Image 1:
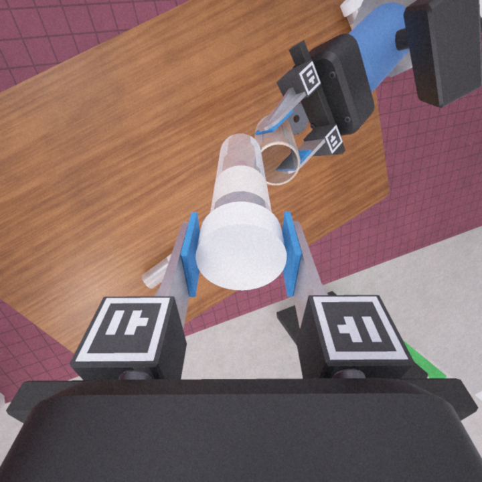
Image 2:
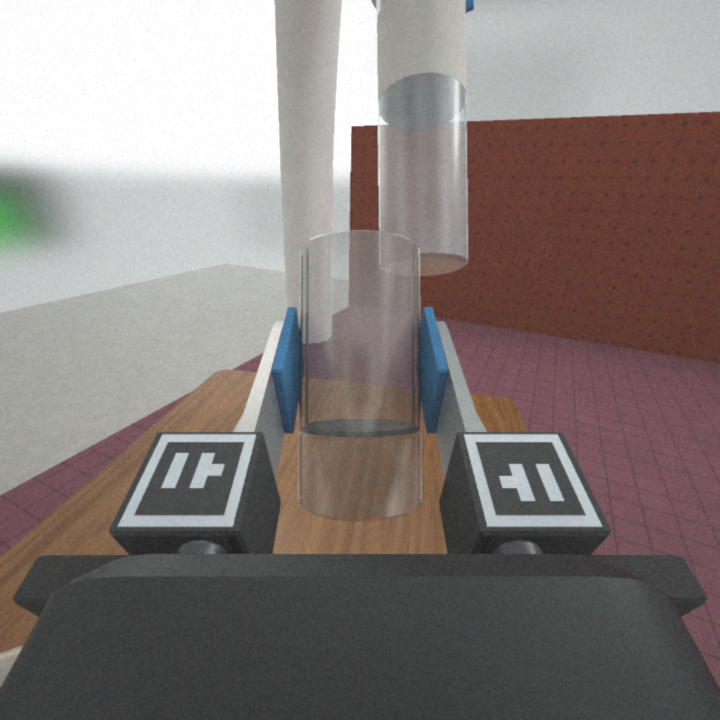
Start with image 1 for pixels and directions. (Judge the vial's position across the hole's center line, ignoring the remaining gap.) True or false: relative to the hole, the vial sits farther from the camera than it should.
False
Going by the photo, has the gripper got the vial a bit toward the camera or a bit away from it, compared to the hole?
A bit toward the camera, 8 mm.
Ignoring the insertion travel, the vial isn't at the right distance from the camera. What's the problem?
It's too close to the camera.
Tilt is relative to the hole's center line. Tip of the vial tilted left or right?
Left
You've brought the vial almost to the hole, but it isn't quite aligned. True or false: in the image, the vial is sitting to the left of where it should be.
True
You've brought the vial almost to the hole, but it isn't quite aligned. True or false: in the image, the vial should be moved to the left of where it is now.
False
